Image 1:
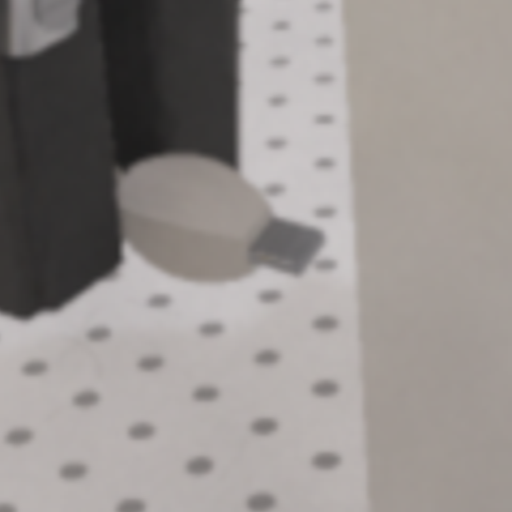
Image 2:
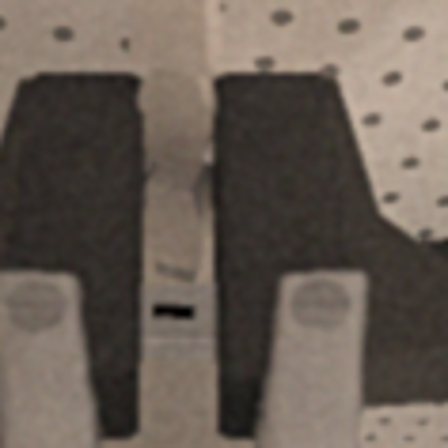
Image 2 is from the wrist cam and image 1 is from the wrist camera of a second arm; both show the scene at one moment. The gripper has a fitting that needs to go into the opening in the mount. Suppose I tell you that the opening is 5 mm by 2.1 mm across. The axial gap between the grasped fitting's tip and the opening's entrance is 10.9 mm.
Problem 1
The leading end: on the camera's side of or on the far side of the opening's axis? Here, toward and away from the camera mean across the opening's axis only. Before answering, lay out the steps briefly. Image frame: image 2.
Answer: Image 2: leading end at (176, 273), opening at (173, 311)
Image 1: leading end at (312, 253), opening at (427, 306)
Let g be the gap along the axis, d the offset away from image 2's camera, and s the offset to the right in image 2
s ≈ 0.1 mm
In image 2 it looks 4.2 mm out along the axis: 0.51 g + 0.86 d = 4.2
In image 1 it looks 10.0 mm out along the axis: 0.88 g - 0.3 d - 0.36 s = 10.0
Solving: g = 10.9 mm, d = -1.6 mm
=> Camera's side
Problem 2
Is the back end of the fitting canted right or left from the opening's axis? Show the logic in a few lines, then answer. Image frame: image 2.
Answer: Leading end at (176, 273)
30 mm back along its center line: (176, 95)
If it were straight, that would be at (188, 96)
The difference has a component of 11.5 px left
At about 11.37 px/mm, that's 11.5 / 11.37 = 1.0 mm
Its back end leans asin(1.0 / 30) = 2° that way, so its leading end points right
=> Left
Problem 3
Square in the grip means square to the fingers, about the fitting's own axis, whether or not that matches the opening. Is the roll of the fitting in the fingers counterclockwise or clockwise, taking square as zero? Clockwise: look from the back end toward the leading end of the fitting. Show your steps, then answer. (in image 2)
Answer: Across its leading end, its midline runs from (157, 268) to (196, 279)
Square in the fingers, that would run from (156, 273) to (197, 273)
So it's rolled about 18° clockwise
=> Clockwise
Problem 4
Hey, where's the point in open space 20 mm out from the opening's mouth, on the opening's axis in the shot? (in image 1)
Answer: (223, 241)
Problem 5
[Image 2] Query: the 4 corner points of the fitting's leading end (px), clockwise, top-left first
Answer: (159, 263), (198, 273), (194, 284), (154, 274)
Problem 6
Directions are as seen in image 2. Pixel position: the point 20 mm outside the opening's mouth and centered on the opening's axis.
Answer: (179, 215)
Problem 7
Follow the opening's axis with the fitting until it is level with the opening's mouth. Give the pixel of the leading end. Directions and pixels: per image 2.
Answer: (173, 322)
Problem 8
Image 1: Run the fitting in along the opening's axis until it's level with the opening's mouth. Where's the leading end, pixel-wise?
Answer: (427, 289)
